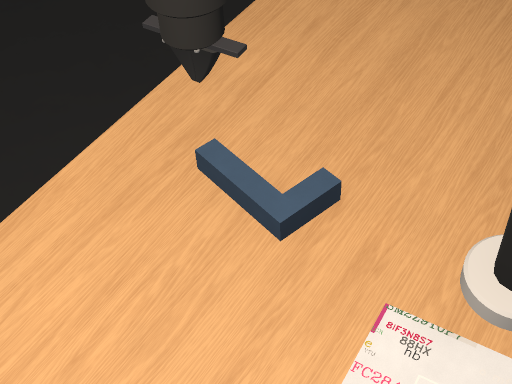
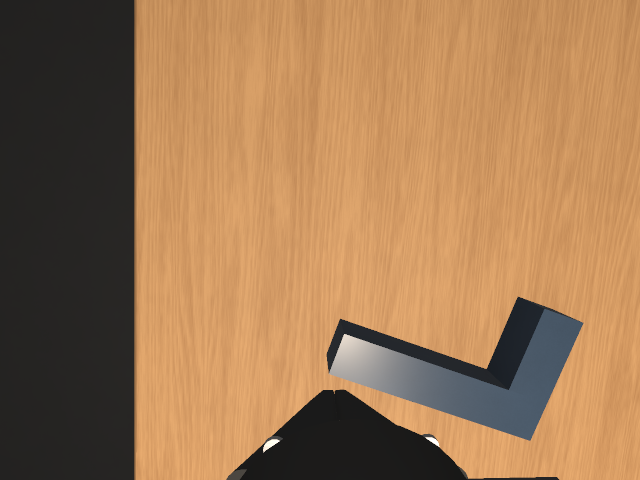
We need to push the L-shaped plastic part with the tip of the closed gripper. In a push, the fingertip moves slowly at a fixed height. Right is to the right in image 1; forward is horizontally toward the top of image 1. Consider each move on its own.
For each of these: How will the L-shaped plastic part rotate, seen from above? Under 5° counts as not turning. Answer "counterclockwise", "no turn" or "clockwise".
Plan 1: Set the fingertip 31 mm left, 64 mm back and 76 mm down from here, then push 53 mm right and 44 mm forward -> clockwise
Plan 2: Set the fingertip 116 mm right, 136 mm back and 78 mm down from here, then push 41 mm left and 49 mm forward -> no turn
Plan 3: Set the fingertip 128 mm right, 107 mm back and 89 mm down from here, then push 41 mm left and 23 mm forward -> no turn
